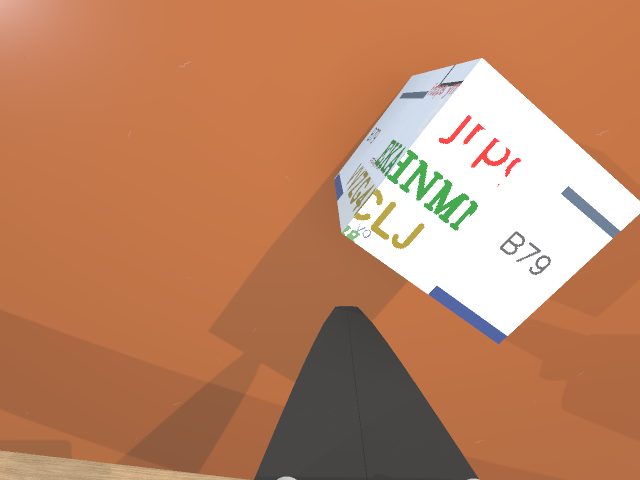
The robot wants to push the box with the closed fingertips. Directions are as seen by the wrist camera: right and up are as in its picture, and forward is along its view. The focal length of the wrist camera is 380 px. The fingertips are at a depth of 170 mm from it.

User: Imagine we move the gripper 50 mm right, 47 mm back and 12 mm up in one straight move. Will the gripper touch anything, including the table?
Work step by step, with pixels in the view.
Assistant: Path of the gripper's tip: (346, 310) to (512, 298)
Height above the table: 63 mm to 102 mm
After 39 mm, a finger hits the box at (448, 308).
Answer: Yes
